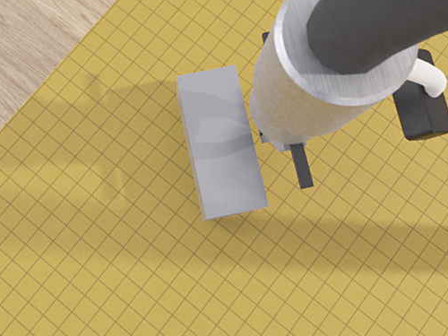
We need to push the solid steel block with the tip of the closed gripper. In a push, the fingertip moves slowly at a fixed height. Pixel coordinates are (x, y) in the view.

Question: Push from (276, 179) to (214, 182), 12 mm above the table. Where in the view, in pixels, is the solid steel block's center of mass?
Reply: (218, 146)

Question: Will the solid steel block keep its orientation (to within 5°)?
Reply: No.
